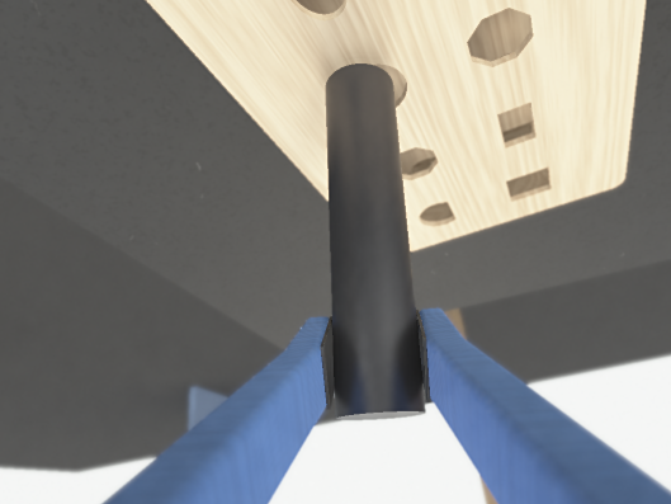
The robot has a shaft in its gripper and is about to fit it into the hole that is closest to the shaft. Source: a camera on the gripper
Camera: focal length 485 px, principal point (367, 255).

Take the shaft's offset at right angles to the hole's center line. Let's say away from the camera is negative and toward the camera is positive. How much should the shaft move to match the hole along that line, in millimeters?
-4.9 mm
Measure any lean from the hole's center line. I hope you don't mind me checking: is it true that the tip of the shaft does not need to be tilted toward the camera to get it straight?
Yes
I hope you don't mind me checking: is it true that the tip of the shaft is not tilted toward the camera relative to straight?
No
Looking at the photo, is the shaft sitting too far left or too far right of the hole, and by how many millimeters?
Too far left, 4.0 mm
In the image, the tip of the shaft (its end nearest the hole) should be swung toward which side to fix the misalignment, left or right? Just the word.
left
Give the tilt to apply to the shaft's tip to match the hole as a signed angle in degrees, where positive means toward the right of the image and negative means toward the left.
-5.1°
